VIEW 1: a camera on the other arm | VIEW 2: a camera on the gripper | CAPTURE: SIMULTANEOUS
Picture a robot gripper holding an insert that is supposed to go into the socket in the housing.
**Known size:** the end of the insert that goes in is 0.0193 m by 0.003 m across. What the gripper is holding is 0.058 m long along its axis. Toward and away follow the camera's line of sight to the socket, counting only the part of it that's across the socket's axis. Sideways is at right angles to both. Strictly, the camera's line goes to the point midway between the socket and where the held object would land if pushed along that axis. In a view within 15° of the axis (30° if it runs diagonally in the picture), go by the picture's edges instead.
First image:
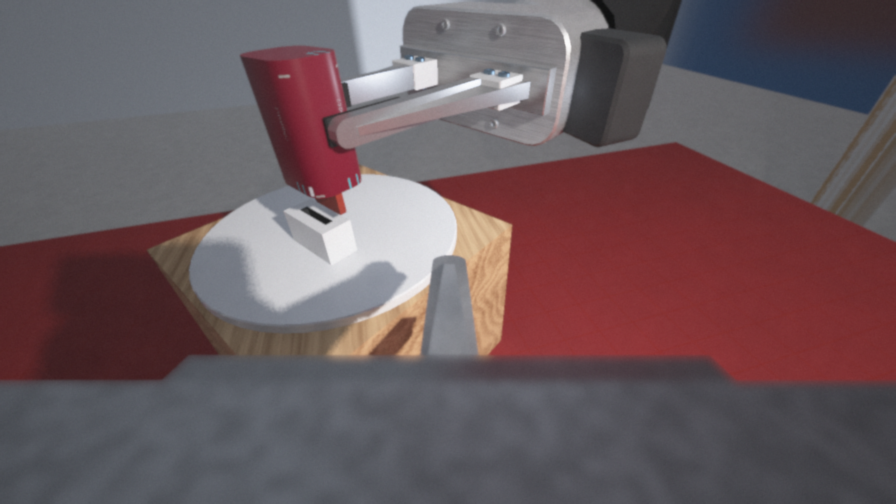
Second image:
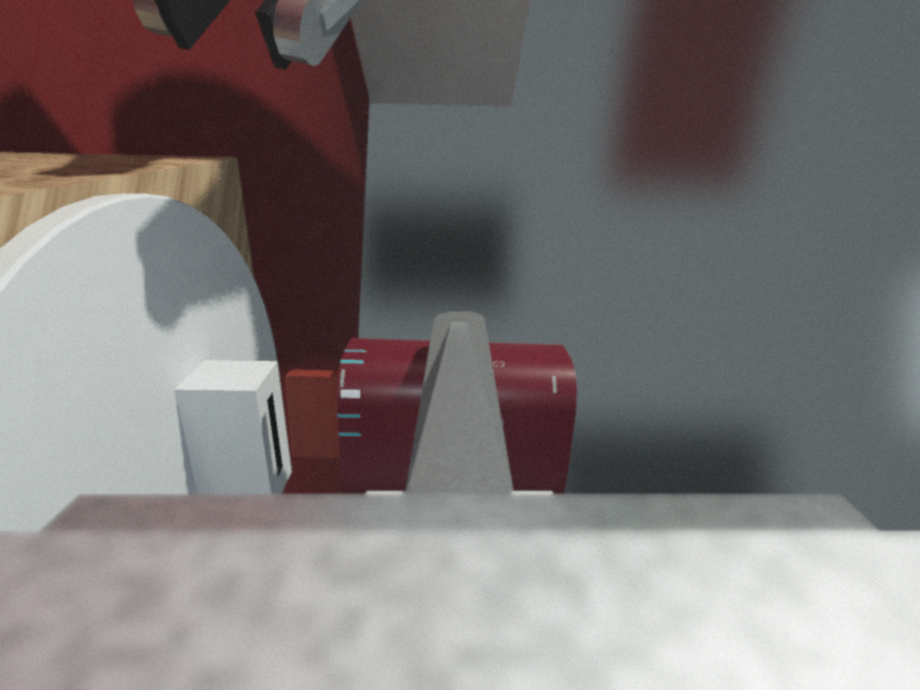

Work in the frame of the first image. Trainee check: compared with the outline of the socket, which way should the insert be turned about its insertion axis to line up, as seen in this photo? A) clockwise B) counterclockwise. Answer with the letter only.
B
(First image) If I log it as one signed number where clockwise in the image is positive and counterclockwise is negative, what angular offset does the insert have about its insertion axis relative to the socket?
2°
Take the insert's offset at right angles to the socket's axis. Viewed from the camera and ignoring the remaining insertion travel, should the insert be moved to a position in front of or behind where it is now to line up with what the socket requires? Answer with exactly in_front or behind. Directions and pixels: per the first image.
behind
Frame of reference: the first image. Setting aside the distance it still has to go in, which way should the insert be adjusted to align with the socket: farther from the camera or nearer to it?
Farther
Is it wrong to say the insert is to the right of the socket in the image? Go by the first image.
No
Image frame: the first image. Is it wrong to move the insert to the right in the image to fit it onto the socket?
Yes
